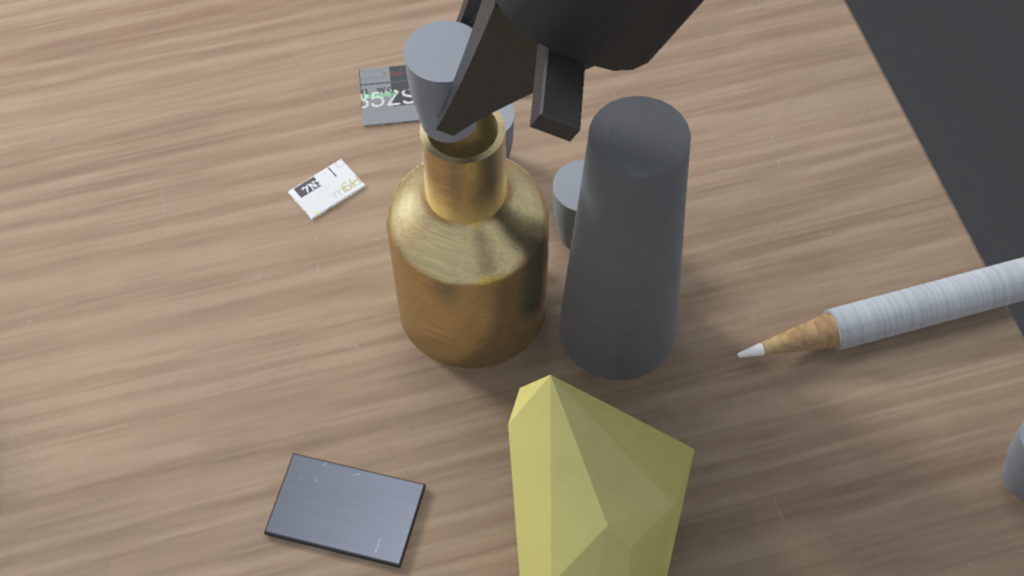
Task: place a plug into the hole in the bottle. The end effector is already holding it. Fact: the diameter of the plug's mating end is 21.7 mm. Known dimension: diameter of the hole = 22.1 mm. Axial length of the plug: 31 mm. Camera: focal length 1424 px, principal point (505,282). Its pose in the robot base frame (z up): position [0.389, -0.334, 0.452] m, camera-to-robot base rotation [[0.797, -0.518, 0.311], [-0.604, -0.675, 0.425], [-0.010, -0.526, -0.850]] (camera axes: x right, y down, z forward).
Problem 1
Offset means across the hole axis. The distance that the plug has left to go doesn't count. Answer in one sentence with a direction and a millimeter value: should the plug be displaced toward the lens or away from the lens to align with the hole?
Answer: It should be displaced 2.3 mm away from the lens.

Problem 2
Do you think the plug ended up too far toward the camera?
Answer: Yes

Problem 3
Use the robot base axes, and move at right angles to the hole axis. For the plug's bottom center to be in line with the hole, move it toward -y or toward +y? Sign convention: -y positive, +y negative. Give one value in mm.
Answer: 0.2

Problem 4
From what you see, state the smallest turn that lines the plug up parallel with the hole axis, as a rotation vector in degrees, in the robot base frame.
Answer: [0, 0, 0]

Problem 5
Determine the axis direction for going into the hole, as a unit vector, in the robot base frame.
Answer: [0.00, 0.00, -1.00]

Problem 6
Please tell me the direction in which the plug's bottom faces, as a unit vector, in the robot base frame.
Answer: [0.00, 0.00, -1.00]

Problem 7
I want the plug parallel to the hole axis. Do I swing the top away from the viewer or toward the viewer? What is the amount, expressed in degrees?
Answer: 0°

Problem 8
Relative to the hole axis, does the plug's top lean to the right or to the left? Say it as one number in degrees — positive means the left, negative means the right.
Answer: 0

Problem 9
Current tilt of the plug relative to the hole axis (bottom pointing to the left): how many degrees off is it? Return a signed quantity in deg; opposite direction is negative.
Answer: 0
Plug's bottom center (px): (449,120)
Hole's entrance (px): (462,129)
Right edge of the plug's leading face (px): (477,118)
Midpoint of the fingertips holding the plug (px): (449,89)
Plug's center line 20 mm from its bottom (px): (445,76)
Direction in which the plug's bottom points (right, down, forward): [0.01, 0.53, 0.85]
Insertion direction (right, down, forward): [0.01, 0.53, 0.85]
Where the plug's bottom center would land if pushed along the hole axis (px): (450,135)
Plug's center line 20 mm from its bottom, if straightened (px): (446,77)
